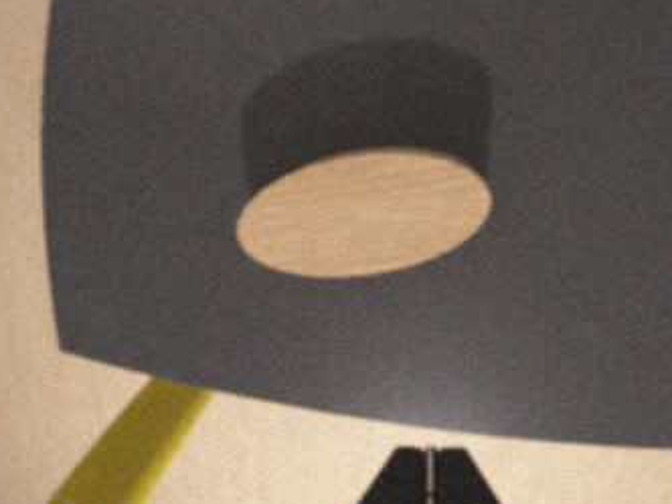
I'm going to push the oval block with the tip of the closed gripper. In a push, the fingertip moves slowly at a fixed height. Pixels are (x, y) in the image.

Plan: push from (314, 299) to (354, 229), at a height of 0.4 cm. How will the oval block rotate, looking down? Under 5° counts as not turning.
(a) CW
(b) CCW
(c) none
c
